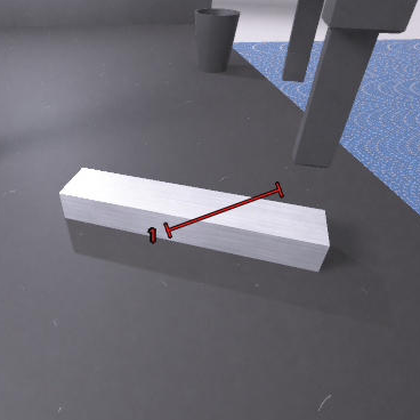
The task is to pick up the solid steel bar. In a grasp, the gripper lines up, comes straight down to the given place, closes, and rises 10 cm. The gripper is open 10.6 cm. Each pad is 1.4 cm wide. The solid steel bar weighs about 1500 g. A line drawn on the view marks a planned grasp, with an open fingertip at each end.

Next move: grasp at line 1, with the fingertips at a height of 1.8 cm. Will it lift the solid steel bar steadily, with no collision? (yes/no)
no
